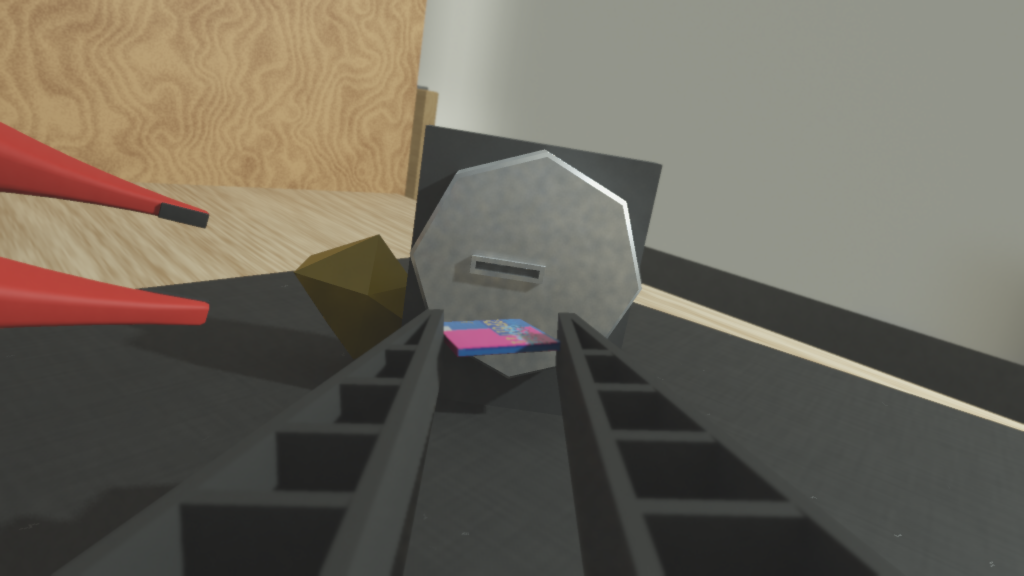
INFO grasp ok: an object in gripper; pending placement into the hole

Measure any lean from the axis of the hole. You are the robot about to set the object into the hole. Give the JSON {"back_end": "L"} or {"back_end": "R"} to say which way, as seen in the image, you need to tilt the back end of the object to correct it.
{"back_end": "L"}

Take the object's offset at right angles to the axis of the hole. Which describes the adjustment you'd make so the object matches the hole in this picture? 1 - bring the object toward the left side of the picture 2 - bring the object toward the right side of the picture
2

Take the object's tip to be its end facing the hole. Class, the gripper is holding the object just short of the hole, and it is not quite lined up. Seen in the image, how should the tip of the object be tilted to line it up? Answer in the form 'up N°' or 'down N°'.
up 8°

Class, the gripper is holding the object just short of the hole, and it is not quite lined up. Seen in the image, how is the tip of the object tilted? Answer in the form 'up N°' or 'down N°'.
down 8°

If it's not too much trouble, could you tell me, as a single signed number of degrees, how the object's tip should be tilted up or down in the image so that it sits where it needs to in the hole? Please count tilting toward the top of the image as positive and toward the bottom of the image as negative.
+8°

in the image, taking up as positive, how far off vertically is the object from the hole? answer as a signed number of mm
+3.6 mm

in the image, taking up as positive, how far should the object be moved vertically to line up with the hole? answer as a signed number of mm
-3.6 mm

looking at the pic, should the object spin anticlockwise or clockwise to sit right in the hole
clockwise

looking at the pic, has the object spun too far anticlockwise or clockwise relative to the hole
anticlockwise

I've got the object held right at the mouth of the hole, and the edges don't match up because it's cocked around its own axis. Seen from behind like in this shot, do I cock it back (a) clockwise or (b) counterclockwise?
a
